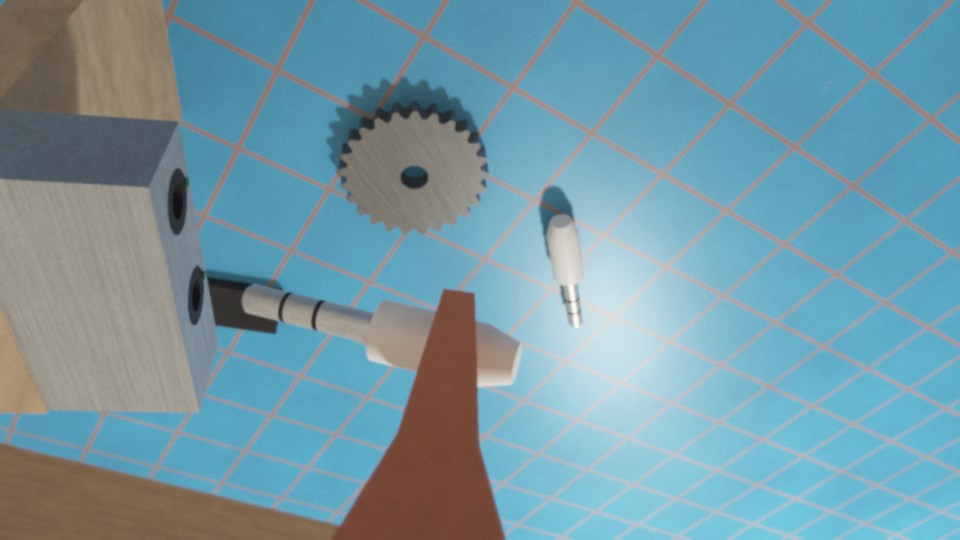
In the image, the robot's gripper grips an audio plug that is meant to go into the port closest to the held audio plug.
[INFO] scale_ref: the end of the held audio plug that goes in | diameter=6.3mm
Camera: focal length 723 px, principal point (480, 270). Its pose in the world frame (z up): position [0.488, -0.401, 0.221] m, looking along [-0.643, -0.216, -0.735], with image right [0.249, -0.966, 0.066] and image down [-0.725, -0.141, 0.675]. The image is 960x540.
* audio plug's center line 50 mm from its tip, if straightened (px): (481, 306)
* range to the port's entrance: 16.2 cm
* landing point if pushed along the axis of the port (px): (196, 295)
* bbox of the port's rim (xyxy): [191, 279, 200, 311]
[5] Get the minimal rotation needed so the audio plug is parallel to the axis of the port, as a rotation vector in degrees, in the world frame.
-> [21, 3, -6]
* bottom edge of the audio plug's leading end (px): (245, 307)
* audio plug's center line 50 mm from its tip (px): (473, 353)
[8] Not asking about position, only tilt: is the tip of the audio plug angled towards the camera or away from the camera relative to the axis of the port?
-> away
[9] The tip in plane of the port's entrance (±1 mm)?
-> no
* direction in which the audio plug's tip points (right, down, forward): [-0.96, -0.21, 0.21]
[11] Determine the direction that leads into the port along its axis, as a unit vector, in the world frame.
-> [-0.13, 0.99, 0.00]
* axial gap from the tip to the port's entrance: 0.010 m
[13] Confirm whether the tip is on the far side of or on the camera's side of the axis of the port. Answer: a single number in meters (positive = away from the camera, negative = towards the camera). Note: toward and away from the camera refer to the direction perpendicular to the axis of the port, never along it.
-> 0.001
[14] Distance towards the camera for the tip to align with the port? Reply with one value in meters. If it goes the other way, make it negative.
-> 0.001
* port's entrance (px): (196, 295)
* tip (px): (247, 297)
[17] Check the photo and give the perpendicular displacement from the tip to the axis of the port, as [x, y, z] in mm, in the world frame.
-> [0.5, 0.1, 0.5]
